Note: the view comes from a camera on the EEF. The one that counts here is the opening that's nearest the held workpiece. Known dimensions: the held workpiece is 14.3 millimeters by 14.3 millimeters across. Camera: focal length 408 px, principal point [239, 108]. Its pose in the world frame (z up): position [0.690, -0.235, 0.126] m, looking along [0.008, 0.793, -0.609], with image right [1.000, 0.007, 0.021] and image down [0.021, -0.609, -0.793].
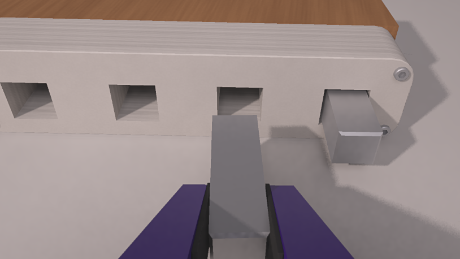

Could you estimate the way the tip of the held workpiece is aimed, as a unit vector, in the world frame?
[-0.04, 1.00, -0.02]
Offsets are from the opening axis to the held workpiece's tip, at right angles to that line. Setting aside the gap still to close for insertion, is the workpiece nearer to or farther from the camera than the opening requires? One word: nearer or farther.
nearer
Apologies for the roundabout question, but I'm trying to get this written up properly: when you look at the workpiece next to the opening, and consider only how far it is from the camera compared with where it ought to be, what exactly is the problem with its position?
It's too close to the camera
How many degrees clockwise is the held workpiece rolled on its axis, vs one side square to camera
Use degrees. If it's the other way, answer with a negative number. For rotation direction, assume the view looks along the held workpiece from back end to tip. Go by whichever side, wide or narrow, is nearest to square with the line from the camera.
+1.9
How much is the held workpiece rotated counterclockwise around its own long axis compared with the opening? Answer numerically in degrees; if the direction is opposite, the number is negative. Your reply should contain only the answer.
+0.7
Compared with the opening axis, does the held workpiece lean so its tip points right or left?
Left
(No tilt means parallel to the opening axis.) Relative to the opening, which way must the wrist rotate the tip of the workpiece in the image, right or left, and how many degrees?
Right, 2.4 degrees
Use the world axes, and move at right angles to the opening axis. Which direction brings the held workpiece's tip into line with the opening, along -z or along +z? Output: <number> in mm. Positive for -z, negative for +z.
+3.8
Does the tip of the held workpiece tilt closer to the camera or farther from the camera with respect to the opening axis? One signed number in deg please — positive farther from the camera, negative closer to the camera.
+1.1
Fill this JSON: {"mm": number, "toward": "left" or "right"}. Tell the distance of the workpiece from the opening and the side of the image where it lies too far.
{"mm": 1.6, "toward": "left"}
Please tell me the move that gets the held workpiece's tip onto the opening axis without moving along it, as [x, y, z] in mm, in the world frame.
[1.6, 0.0, -3.8]
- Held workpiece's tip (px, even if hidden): [234, 130]
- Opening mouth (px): [239, 105]
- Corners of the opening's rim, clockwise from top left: [216, 86], [263, 87], [260, 123], [217, 122]
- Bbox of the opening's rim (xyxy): [216, 86, 263, 123]
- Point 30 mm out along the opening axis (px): [238, 163]
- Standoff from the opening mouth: 18.8 mm
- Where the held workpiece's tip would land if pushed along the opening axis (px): [235, 97]
